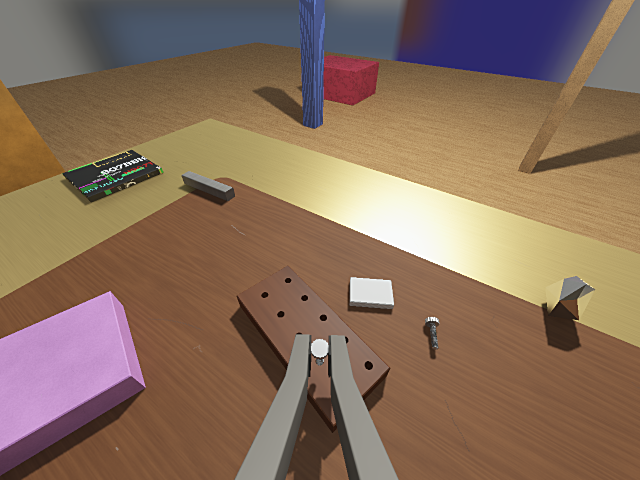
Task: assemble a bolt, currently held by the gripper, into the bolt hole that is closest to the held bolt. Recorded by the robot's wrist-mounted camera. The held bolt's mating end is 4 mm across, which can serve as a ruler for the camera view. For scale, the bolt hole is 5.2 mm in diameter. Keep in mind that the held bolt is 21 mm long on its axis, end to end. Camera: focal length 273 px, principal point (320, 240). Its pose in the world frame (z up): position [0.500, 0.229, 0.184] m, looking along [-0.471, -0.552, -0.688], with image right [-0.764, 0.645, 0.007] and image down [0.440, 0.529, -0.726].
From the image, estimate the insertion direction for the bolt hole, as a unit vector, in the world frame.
[0.00, 0.00, -1.00]

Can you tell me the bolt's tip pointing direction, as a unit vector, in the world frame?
[-0.05, -0.05, -1.00]

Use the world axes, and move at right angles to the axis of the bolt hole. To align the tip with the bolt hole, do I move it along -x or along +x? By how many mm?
-x, 3.4 mm

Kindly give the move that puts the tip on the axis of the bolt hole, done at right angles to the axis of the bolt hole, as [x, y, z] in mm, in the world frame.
[-3.4, -3.9, 0.0]

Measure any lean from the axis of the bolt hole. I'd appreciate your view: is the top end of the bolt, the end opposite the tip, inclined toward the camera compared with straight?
Yes

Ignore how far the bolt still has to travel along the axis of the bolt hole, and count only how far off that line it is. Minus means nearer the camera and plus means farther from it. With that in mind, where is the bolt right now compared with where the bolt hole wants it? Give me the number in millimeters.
-5.2 mm

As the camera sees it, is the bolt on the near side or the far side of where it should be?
the near side

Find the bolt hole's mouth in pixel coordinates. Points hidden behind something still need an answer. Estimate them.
(319, 361)

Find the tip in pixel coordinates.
(319, 362)

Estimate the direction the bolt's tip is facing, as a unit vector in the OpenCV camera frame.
[0.00, 0.67, 0.74]

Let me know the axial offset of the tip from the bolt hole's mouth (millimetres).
10.9 mm

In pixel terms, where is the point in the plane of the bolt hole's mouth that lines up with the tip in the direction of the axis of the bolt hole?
(319, 369)
